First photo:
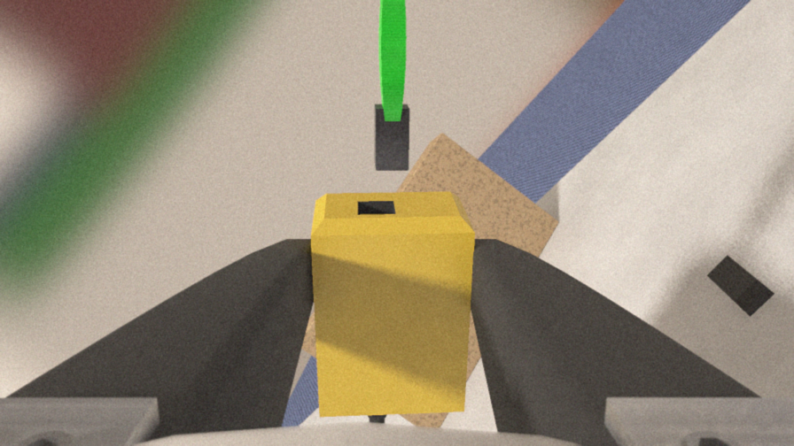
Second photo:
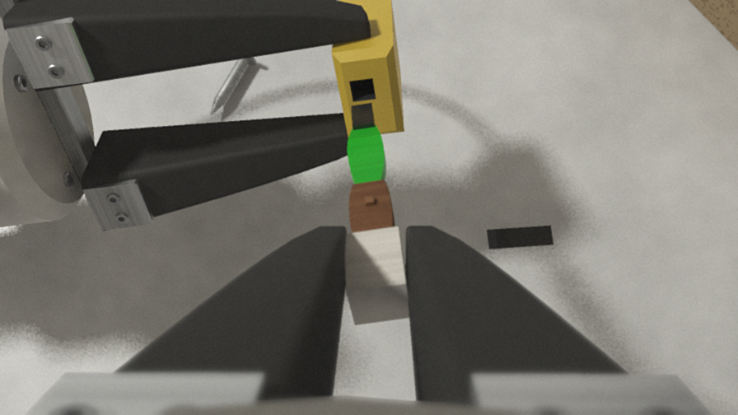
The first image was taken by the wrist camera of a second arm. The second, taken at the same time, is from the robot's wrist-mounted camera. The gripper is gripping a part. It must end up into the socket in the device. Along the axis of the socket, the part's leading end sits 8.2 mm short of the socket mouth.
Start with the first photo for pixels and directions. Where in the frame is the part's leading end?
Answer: (391, 166)
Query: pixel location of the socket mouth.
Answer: (376, 207)
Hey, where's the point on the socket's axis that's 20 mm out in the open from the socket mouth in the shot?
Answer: (375, 103)
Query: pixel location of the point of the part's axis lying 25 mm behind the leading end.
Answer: (392, 26)
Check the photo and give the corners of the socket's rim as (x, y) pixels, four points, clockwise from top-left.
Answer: (357, 201), (393, 200), (395, 213), (358, 214)
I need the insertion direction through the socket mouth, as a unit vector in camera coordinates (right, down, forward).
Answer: [-0.01, 0.92, 0.38]
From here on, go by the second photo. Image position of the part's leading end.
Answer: (362, 112)
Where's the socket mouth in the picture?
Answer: (362, 90)
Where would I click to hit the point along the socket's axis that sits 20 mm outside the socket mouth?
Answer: (361, 126)
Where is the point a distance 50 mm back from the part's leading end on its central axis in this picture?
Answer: (372, 226)
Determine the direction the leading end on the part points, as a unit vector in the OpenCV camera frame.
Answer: [-0.05, -0.64, 0.77]
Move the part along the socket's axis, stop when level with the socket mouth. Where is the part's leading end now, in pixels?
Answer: (363, 98)
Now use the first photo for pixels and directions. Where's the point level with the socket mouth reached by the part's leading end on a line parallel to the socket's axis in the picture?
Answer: (391, 207)
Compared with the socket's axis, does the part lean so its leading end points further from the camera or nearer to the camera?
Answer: nearer
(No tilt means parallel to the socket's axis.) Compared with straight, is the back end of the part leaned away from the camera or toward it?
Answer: Away from the camera
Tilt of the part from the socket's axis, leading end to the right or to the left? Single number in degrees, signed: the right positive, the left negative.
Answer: 0
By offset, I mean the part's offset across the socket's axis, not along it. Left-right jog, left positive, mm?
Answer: 3 mm
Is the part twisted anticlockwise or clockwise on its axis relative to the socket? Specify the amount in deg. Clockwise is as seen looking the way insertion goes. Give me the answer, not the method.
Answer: 0°
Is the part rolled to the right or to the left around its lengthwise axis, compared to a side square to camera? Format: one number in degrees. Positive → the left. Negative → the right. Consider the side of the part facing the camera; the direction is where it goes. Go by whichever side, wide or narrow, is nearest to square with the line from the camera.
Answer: -4
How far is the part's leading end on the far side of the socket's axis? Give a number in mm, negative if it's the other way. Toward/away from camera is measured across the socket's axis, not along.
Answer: 0
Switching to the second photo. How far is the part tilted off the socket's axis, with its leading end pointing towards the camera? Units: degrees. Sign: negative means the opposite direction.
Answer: 0
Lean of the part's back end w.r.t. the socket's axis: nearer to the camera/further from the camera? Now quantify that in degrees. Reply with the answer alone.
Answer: 0°
